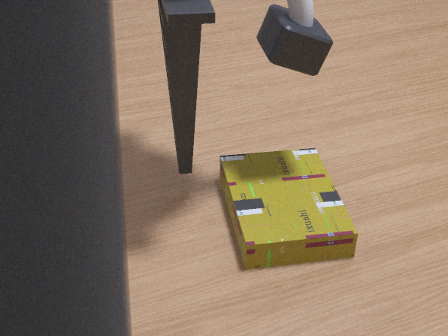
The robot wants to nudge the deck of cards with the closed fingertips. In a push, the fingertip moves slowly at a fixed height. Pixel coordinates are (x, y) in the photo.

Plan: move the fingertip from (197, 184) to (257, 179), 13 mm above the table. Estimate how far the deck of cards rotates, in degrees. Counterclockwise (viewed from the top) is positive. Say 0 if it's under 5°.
-17
